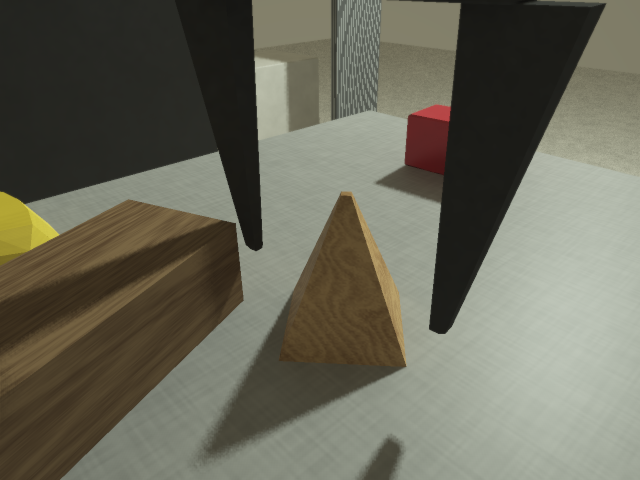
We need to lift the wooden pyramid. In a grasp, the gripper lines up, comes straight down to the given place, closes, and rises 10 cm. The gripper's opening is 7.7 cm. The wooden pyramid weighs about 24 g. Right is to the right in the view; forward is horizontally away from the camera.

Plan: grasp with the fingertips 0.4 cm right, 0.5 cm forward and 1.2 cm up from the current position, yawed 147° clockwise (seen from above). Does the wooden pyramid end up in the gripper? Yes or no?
Yes
